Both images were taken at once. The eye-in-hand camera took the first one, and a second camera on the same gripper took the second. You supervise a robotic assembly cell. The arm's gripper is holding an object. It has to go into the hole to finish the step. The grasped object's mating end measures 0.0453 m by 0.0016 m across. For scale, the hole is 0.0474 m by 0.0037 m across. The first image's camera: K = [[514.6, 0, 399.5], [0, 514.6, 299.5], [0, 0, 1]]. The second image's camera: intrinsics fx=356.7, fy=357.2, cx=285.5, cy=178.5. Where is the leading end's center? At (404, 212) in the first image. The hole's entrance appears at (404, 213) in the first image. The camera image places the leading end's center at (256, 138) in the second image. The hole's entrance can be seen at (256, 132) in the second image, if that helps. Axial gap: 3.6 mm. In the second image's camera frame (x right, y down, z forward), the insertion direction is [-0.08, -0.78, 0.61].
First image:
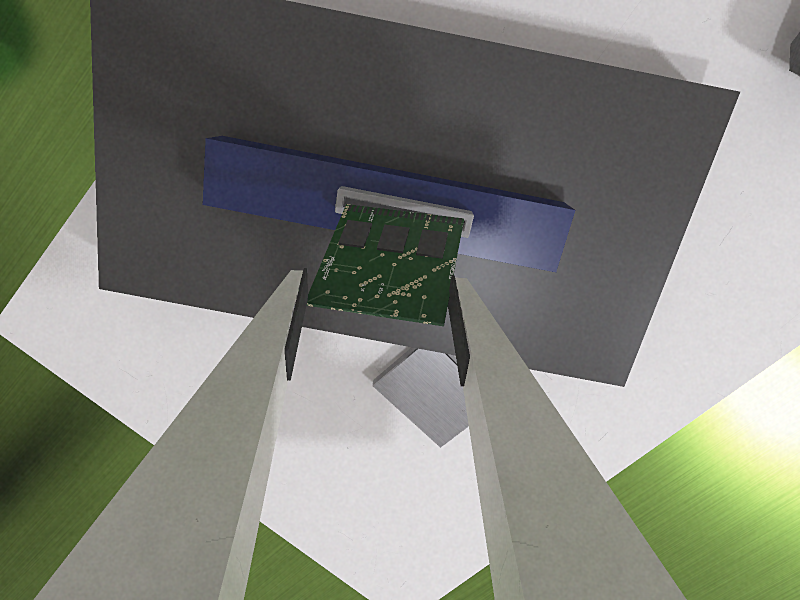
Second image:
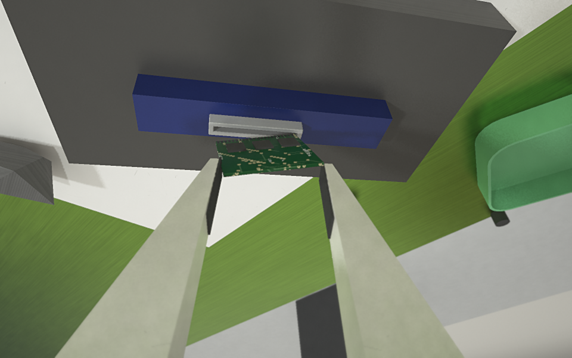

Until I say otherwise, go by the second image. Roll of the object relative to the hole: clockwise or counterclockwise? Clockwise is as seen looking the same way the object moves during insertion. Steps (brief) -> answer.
Across its leading end, its midline runs from (216, 142) to (294, 135)
Matched to the hole, that would run from (216, 137) to (294, 140)
So it's rolled about 8° counterclockwise
Answer: counterclockwise

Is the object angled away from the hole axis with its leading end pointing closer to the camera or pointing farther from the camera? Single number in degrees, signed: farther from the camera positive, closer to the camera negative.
+29

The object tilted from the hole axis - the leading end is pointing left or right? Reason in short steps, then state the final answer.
Leading end at (256, 138)
50 mm back along its center line: (275, 169)
If it were straight, that would be at (259, 213)
The difference has a component of 16.7 px right
At about 2.18 px/mm, that's 16.7 / 2.18 = 7.7 mm
Its rear end leans asin(7.7 / 50) = 9° that way, so its leading end points left
Answer: left

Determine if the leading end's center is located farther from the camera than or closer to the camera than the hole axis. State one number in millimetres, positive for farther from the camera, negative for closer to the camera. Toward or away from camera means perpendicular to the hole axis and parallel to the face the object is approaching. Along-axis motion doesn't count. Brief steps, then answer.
Leading end at (256, 138), hole at (256, 132)
Gap along the axis ≈ 3.6 mm
Pushed straight in, it lands at (256, 134)
Its miss has a component of 1.6 px farther from the camera
Scale that way ≈ 1.26 px/mm
Offset = 1.6 / 1.26 = 1.3 mm
Answer: +1.3
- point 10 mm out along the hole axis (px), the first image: (402, 219)
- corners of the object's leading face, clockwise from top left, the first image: (347, 203), (463, 217), (462, 221), (347, 207)
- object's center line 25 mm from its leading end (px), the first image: (390, 258)
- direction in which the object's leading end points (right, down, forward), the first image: [0.20, -0.75, 0.63]
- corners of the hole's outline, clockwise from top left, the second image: (214, 126), (297, 133), (296, 138), (213, 131)
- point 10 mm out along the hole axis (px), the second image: (257, 145)
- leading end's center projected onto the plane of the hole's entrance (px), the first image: (404, 210)
